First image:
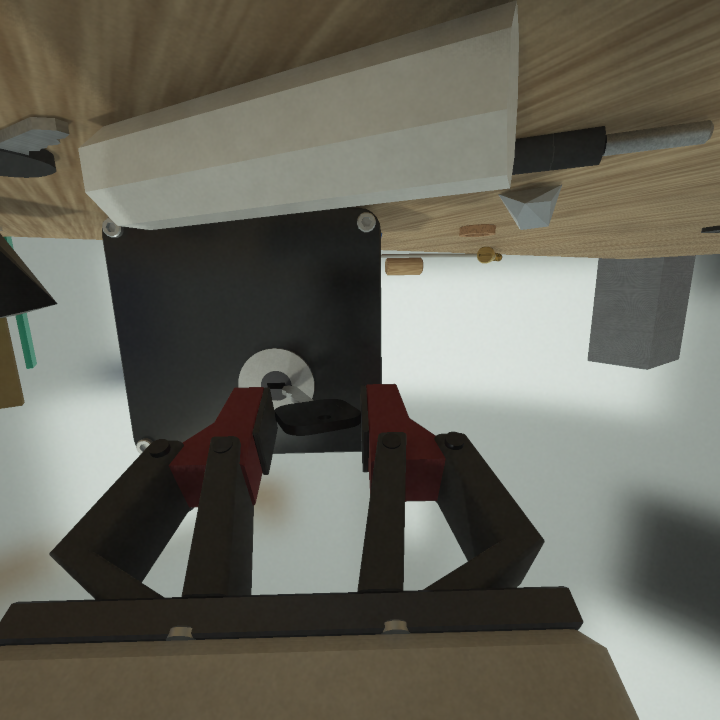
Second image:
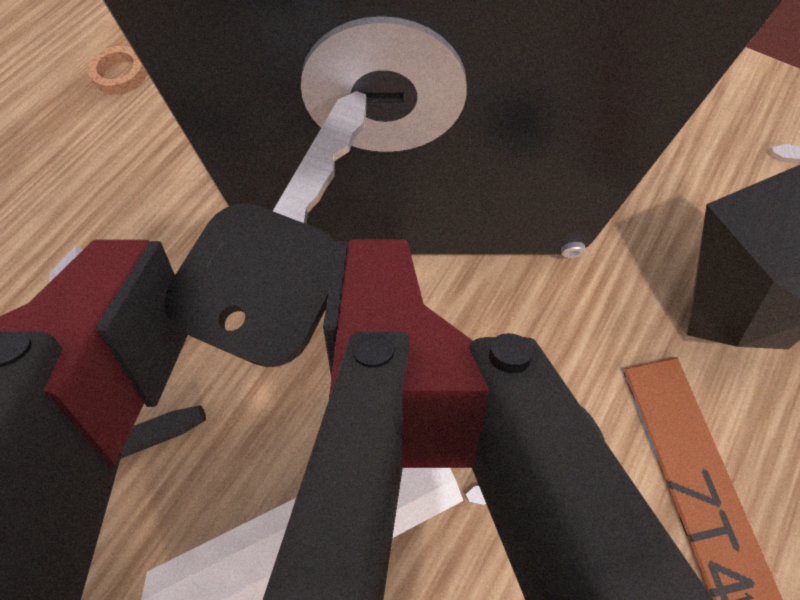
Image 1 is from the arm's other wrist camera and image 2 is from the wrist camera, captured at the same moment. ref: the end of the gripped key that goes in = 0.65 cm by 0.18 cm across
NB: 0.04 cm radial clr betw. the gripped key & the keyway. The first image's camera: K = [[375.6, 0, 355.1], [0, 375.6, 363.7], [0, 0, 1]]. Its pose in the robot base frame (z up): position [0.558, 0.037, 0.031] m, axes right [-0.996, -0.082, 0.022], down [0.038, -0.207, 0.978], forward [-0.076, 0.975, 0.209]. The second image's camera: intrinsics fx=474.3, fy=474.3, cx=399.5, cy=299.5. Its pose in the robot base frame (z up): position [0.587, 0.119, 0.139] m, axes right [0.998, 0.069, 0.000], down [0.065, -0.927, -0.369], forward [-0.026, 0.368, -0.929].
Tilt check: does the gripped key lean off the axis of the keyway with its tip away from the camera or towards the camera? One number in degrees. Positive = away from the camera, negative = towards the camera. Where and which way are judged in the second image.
-4
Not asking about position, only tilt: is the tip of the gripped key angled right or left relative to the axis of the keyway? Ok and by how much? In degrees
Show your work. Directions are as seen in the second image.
Tip at [361, 96]
50 mm back along its center line: [225, 337]
If it were straight, that would be at [351, 360]
The difference has a component of 131.4 px left
At about 6.8 px/mm, that's 131.4 / 6.8 = 19.3 mm
Its rear end leans asin(19.3 / 50) = 23° that way, so its tip points right
So: 23° right
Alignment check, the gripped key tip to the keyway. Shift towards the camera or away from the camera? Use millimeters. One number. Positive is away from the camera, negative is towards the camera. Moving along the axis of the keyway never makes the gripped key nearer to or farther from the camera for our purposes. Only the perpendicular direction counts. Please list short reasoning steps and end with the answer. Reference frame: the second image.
The second image: tip at [361, 96], keyway at [384, 97]
The first image: tip at [286, 388], keyway at [276, 385]
Let g be the gap along the axis, d the offset away from the second image's camera, and s the offset to the right in the second image
s ≈ -4.2 mm
In the second image it looks -0.1 mm out along the axis: 0.71 g + 0.7 d + 0.02 s = -0.1
In the first image it looks -1.6 mm out along the axis: 0.32 g - 0.79 d + 0.53 s = -1.6
Solving: g = 0.5 mm, d = -0.6 mm
So: 0.6
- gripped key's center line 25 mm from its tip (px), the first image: [303, 403]
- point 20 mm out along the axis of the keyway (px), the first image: [265, 401]
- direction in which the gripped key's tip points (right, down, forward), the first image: [-0.40, -0.15, 0.90]
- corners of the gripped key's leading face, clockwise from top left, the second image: [356, 91], [365, 94], [366, 101], [357, 98]
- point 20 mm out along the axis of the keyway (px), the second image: [382, 187]
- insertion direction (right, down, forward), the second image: [0.00, -0.93, 0.37]
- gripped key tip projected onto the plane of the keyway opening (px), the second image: [361, 94]
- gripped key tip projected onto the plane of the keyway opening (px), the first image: [286, 387]
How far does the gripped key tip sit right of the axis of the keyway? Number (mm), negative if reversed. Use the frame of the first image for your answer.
4.2
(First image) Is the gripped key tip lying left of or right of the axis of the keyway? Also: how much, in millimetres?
4.2 mm right
